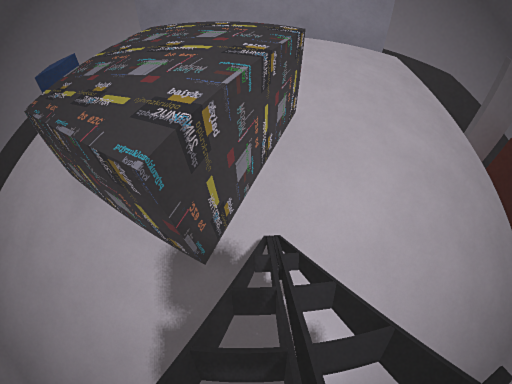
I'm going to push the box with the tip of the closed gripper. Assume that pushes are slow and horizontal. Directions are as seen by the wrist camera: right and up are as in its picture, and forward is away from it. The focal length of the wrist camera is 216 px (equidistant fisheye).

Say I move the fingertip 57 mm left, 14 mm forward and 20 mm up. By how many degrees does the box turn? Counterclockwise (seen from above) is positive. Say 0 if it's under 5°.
-9
